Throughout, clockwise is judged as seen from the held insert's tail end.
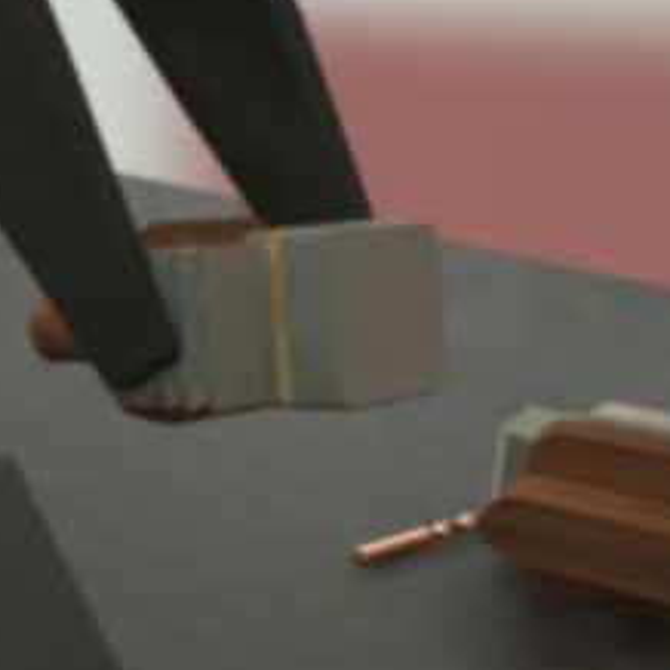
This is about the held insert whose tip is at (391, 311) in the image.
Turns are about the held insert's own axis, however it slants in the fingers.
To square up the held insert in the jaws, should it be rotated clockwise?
Yes
